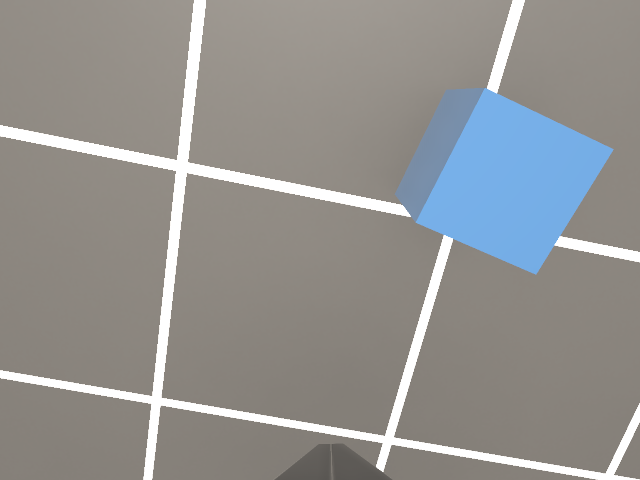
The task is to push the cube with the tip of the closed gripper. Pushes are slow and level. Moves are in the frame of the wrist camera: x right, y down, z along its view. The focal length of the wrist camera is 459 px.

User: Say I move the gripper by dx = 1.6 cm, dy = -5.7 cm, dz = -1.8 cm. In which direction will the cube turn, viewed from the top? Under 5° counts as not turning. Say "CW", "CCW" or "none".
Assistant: CW

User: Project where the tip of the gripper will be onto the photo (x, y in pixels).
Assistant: (429, 159)

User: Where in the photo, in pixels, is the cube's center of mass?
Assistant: (487, 175)
